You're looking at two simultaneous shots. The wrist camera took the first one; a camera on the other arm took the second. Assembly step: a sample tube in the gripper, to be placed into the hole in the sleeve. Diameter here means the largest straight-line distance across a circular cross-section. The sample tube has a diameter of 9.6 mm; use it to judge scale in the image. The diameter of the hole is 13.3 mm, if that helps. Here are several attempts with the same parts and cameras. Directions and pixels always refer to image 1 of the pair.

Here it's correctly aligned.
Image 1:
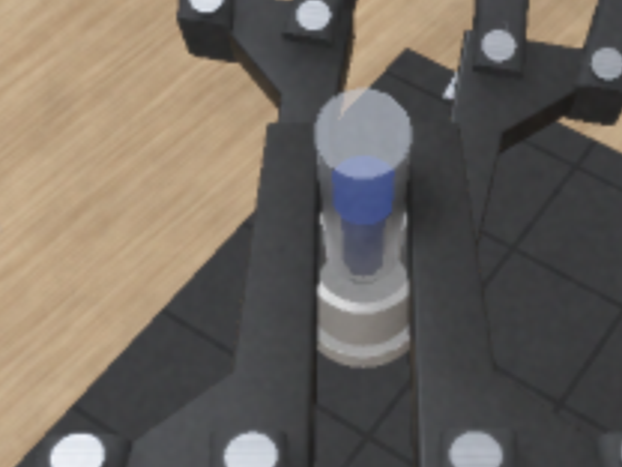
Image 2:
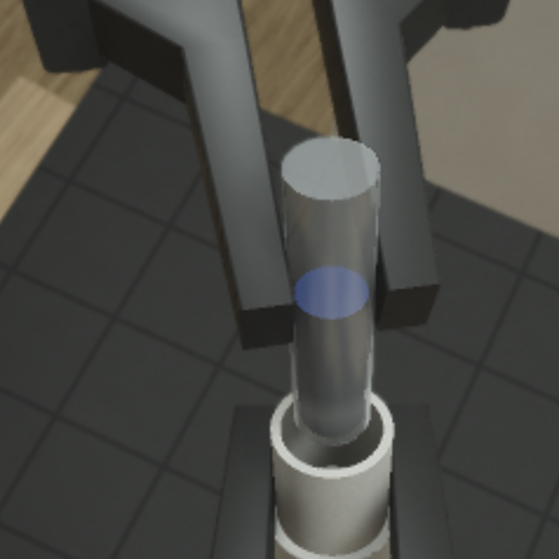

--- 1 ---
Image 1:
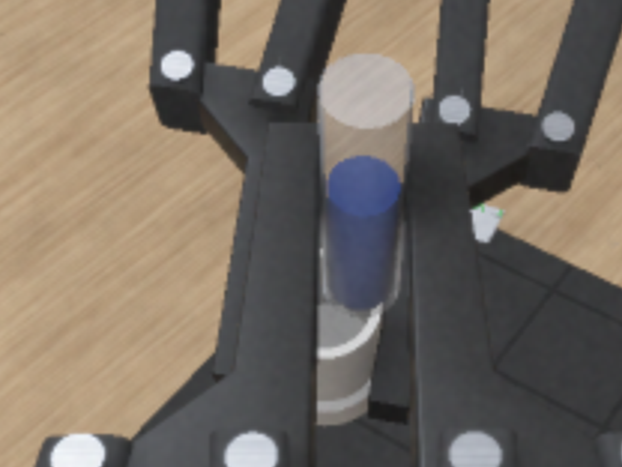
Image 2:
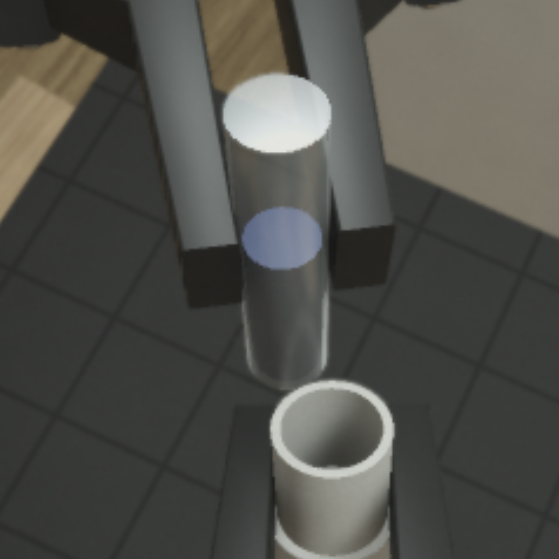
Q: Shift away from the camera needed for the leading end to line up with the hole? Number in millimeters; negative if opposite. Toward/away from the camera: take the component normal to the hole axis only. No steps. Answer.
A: 3

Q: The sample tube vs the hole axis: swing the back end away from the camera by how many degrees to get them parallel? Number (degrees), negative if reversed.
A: -8

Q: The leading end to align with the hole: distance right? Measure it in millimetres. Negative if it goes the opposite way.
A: -5

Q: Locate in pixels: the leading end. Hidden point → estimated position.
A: [360, 287]

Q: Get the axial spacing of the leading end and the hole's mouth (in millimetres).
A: 11 mm

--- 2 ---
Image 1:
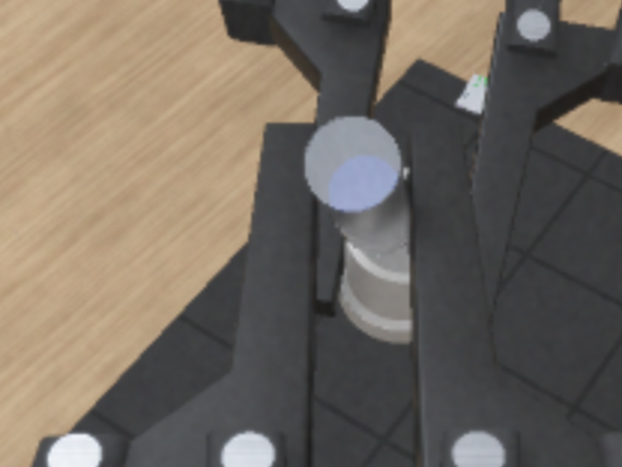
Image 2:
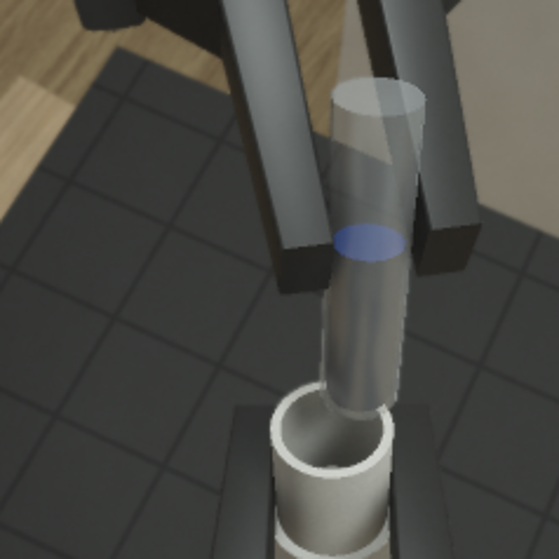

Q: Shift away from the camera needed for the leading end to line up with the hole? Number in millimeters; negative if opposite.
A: 1

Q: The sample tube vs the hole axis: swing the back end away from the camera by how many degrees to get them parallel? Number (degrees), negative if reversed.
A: 11

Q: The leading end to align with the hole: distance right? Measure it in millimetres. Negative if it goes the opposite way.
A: 3

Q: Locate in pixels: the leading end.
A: [377, 220]

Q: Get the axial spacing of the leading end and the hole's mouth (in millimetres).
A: 4 mm

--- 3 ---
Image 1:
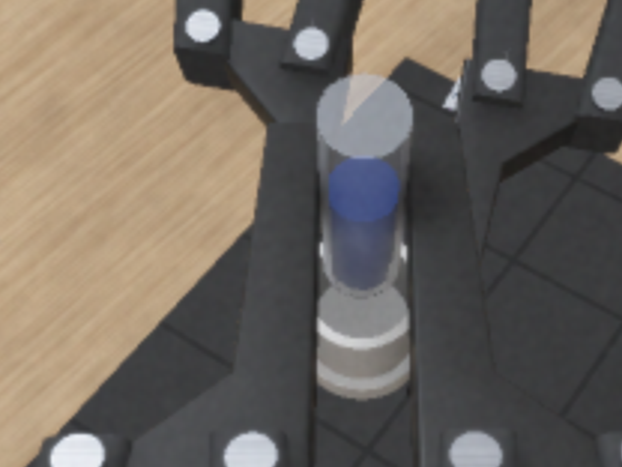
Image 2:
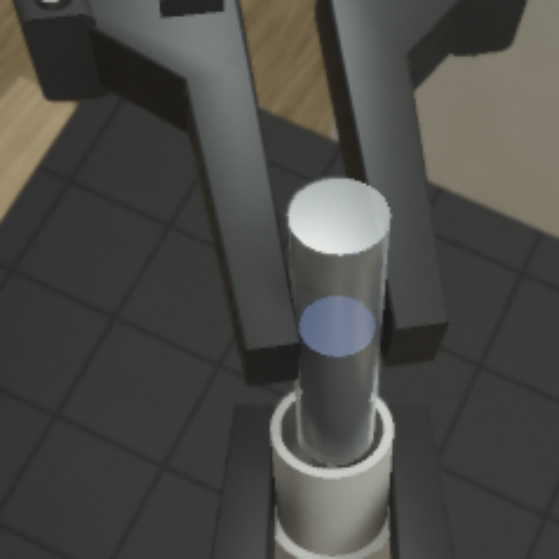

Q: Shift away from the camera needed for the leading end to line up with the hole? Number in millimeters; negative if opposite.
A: -3

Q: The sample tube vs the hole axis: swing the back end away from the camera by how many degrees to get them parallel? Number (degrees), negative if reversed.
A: -6

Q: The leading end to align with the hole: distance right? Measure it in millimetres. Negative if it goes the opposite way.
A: 0

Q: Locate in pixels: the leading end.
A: [361, 264]

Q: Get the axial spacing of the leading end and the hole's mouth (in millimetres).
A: 2 mm
